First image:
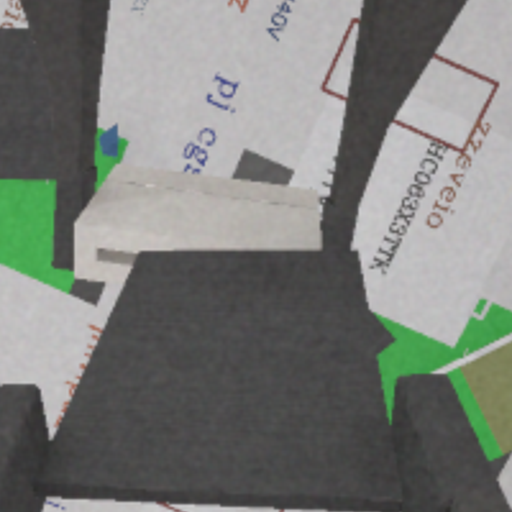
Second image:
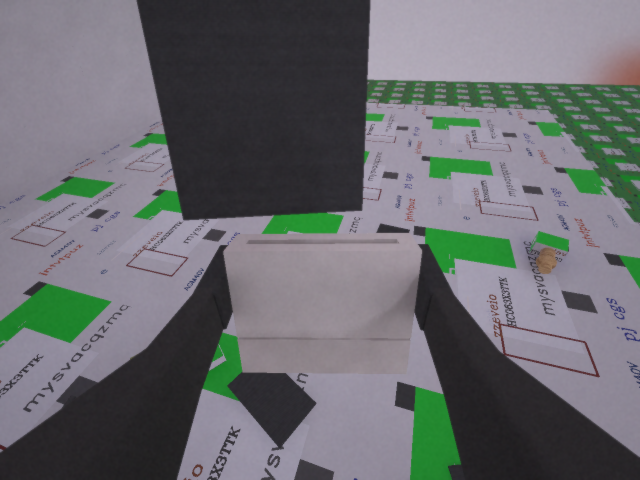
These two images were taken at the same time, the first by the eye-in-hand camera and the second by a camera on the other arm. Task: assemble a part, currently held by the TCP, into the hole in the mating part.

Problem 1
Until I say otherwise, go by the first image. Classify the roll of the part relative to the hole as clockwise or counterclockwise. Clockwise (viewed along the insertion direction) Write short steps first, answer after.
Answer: Across its tip, its midline runs from [140, 255] to [358, 255]
Matched to the hole, that would run from [140, 240] to [355, 270]
So it's rolled about 9° counterclockwise
So: Counterclockwise

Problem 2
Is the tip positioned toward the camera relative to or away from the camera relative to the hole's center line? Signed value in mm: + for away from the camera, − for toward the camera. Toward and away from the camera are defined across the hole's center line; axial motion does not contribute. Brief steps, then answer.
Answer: The first image: tip at [246, 255], hole at [194, 268]
The second image: tip at [275, 214], hole at [322, 241]
Let g be the gap along the axis, d the offset away from the first image's camera, and s the offset to the right in the first image
s ≈ 11.5 mm
In the first image it looks -6.0 mm out along the axis: 0.43 g + 0.9 d - 0.07 s = -6.0
In the second image it looks 7.9 mm out along the axis: 0.92 g + 0.38 d + 0.04 s = 7.9
Solving: g = 13.0 mm, d = -12.0 mm
So: -12.0

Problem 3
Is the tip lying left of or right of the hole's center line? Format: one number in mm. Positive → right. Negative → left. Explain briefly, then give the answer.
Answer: Tip at [246, 255], hole at [194, 268]
Gap along the axis ≈ 13.0 mm
Pushed straight in, it lands at [249, 233]
Its miss has a component of 47.0 px right
Scale that way ≈ 4.09 px/mm
Offset = 47.0 / 4.09 = 11.5 mm
So: 11.5

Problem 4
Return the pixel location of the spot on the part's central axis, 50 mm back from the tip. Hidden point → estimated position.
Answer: [229, 373]

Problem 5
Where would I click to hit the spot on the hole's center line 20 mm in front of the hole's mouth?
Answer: [183, 304]

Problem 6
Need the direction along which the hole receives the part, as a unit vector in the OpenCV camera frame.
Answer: [0.14, -0.52, 0.84]

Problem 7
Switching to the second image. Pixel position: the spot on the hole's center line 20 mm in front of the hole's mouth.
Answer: [320, 181]

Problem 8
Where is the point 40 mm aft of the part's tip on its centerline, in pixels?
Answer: [262, 45]

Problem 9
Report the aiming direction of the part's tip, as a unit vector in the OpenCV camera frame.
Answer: [0.02, 0.92, 0.38]

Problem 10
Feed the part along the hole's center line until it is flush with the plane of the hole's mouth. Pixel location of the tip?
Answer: [279, 256]

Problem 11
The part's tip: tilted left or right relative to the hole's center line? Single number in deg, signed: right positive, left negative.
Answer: 0
